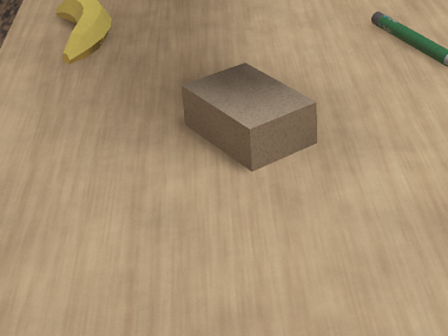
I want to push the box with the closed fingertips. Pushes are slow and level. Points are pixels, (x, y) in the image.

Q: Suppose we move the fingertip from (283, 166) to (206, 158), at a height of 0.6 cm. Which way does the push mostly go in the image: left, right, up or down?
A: left

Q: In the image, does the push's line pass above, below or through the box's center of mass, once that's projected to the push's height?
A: Below it

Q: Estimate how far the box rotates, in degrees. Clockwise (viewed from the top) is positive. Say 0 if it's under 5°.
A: 37
